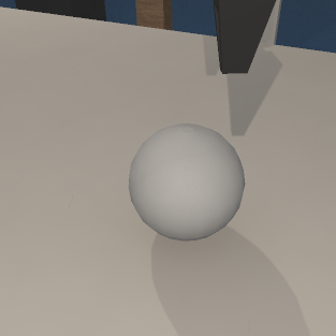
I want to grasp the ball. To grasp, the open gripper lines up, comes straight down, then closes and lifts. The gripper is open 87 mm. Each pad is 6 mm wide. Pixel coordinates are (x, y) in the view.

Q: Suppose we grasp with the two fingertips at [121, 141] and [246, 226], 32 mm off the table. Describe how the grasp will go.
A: It's held firmly, and lifts cleanly.
